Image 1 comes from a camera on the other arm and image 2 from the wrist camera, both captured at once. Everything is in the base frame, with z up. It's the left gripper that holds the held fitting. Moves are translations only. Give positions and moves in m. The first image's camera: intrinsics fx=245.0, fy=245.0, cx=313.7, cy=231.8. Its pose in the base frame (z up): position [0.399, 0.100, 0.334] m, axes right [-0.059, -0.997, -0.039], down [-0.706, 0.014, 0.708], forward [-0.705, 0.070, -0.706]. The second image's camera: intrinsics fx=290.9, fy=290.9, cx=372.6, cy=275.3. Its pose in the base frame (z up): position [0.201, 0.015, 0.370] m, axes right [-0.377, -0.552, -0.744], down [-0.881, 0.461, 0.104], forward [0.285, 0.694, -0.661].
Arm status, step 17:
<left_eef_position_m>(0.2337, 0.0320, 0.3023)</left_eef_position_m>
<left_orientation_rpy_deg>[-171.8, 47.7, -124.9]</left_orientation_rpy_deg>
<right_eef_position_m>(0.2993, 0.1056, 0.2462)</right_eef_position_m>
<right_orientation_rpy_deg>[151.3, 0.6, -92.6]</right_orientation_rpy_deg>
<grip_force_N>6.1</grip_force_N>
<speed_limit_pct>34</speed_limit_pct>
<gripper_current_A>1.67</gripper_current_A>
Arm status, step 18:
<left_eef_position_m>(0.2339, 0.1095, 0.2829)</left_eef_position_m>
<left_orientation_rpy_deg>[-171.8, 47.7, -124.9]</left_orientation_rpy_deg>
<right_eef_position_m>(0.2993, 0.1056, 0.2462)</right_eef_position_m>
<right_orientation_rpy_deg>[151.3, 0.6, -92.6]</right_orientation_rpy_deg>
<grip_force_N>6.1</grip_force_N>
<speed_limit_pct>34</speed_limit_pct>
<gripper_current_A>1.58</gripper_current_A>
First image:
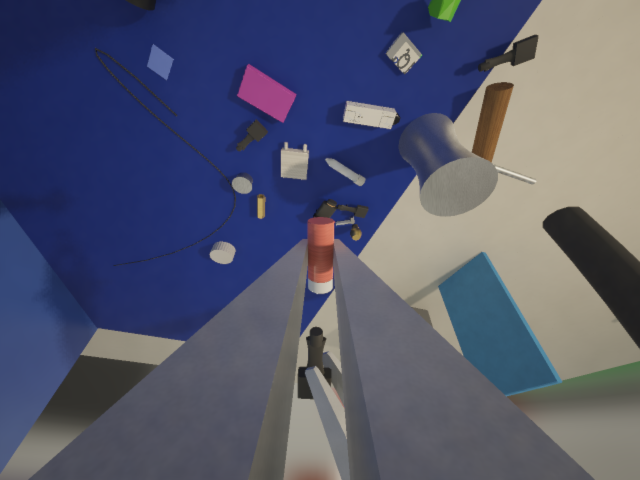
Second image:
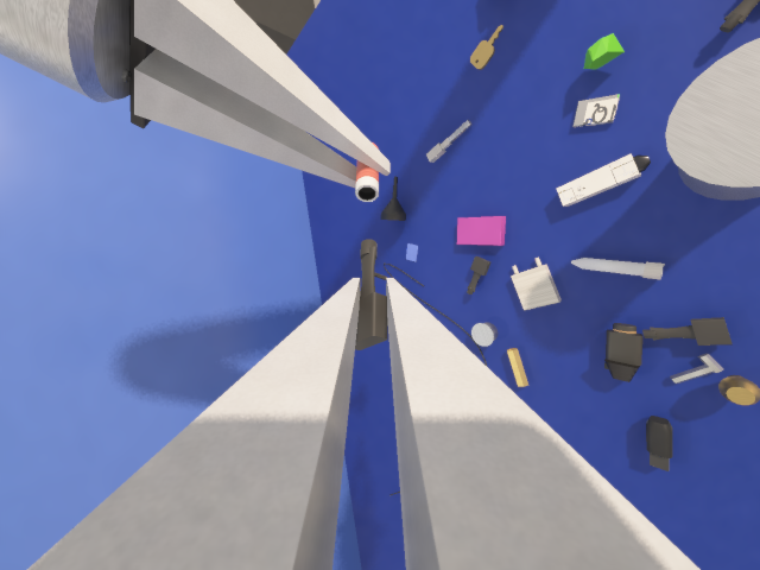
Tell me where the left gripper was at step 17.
(0.2337, 0.0320, 0.3023)
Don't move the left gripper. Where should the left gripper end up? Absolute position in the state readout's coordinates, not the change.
(0.2339, 0.1095, 0.2829)
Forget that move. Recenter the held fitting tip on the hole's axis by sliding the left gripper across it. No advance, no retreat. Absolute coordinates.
(0.2352, 0.1074, 0.2858)
